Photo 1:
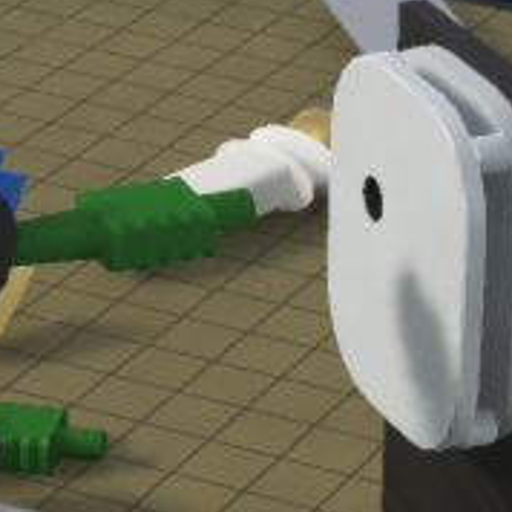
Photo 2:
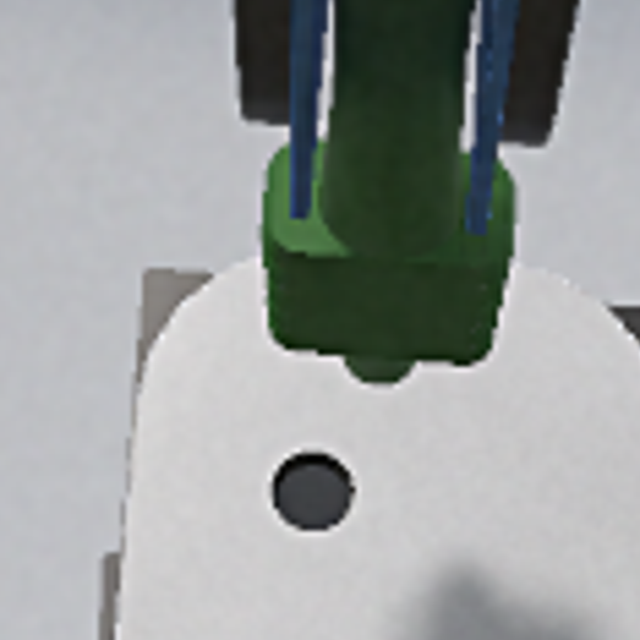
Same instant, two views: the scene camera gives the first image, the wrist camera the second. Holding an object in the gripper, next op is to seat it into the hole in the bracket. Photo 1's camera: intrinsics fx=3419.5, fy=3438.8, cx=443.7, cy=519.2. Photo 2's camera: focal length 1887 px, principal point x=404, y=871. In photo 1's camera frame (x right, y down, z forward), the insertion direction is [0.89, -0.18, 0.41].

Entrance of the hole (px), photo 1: x=373, y=199
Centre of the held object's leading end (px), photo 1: x=248, y=207
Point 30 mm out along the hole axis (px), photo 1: x=177, y=230
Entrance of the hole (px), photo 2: x=312, y=491
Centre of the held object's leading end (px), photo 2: x=379, y=349
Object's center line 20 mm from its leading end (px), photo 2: x=388, y=223
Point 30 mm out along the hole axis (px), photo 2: x=308, y=353
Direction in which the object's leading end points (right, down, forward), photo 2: [-0.04, 0.09, 0.99]
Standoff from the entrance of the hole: 21.3 mm
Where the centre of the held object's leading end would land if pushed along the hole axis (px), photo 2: x=372, y=447
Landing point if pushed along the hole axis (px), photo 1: x=387, y=184
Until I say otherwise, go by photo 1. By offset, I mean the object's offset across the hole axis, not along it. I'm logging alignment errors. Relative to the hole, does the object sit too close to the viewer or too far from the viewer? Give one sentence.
It sits too close to the viewer.
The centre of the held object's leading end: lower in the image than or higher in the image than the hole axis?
Higher
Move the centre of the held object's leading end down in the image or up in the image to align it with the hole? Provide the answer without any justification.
Down
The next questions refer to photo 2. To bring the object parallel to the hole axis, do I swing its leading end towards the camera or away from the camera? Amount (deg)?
0 deg
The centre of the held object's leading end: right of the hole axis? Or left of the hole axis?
Right
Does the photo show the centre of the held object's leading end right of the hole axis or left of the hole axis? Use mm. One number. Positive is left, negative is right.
-4.7
